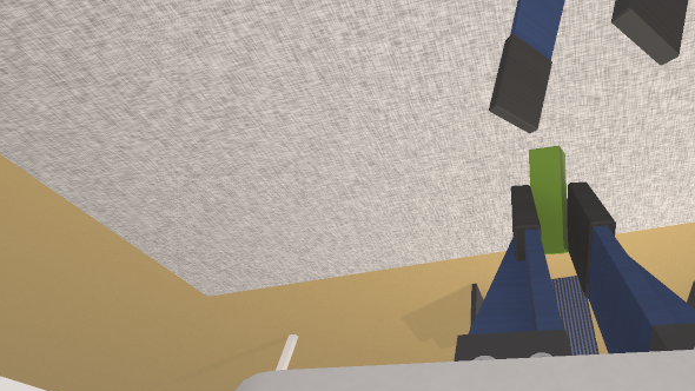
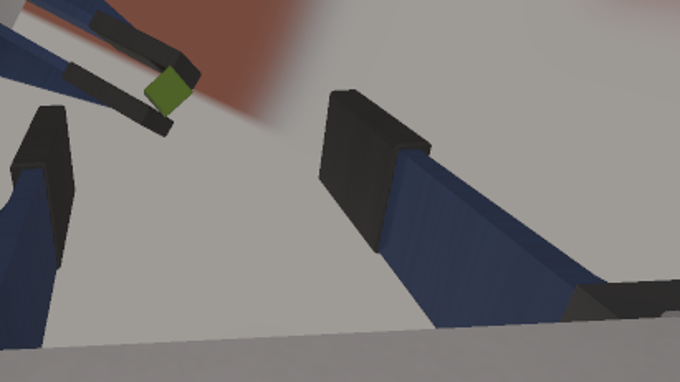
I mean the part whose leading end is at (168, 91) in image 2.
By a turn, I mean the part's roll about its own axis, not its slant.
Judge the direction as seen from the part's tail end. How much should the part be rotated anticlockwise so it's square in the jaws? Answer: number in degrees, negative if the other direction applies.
-18

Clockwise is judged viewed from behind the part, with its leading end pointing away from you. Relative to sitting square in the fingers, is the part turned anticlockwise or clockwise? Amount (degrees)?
Anticlockwise, 18 degrees
